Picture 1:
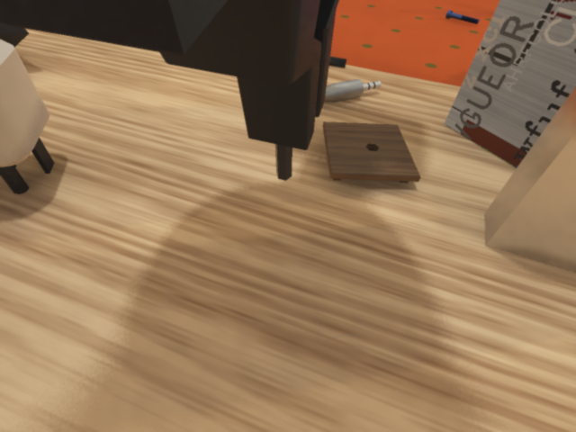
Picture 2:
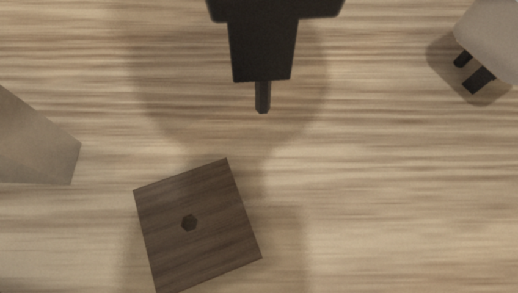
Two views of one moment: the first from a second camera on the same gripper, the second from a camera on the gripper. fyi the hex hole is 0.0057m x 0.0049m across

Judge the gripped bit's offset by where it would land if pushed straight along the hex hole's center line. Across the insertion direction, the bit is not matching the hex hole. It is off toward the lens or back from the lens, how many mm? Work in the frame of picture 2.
Back from the lens, 30.4 mm.
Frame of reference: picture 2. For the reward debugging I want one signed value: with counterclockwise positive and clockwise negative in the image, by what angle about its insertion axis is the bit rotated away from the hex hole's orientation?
-16°
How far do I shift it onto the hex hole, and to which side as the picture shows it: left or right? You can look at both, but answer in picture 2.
33.1 mm to the left
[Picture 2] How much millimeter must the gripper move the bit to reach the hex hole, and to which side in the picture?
33.1 mm to the left
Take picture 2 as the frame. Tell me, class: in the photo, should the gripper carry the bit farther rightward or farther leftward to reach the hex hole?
It should carry it farther leftward.
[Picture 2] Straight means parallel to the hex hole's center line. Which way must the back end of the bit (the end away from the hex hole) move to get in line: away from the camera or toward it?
Toward it
